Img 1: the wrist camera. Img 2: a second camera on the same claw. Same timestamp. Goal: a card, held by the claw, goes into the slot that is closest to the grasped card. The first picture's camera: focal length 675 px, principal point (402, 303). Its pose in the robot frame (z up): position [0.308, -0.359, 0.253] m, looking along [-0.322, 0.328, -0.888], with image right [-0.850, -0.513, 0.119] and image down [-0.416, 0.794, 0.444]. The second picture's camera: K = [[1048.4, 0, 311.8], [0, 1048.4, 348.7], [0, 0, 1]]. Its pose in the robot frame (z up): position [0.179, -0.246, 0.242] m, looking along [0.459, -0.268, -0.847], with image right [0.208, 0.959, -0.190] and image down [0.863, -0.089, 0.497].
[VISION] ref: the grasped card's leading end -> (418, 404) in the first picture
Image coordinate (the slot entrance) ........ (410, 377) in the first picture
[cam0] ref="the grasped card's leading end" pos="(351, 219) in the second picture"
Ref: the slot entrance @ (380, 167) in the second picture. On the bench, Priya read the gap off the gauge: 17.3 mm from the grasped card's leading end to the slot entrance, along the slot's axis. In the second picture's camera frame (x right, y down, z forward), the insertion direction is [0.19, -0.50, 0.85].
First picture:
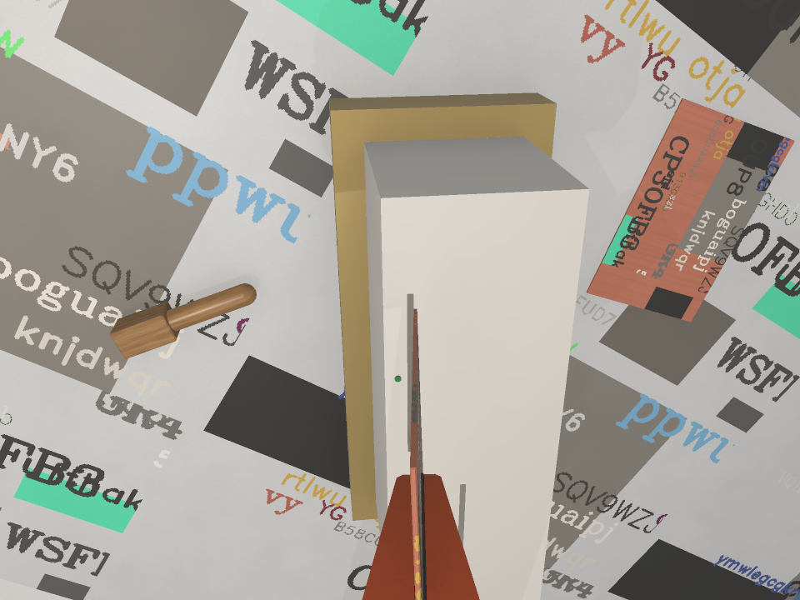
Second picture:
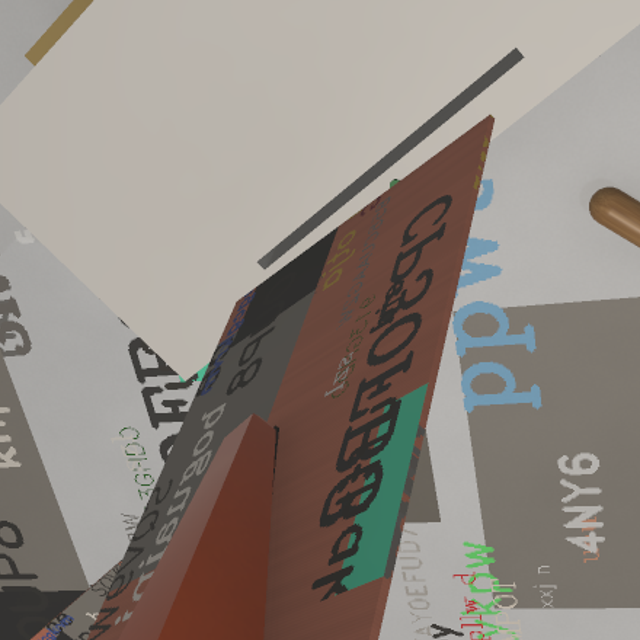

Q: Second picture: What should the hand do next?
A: Tilt the card's back end 14° toward the viewer, pivoting on its tip. Shift the card 1.1 mm to the right and 2.1 mm toward the viewer. Then push it straight in.
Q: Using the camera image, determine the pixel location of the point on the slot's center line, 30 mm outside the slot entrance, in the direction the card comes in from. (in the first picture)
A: (425, 440)
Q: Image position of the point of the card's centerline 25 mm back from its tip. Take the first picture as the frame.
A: (419, 446)
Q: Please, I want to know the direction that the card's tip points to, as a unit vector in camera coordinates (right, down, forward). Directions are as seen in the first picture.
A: [0.02, -0.25, 0.97]
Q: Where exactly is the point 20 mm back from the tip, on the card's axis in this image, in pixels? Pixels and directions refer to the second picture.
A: (319, 310)
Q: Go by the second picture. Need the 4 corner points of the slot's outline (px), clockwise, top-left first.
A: (258, 260), (513, 49), (522, 59), (266, 268)
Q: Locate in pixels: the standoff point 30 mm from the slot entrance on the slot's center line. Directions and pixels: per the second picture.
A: (349, 246)
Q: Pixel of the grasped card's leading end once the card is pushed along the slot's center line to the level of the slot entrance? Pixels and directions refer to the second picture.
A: (368, 176)
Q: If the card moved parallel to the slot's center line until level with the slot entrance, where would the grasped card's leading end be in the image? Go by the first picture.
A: (410, 370)
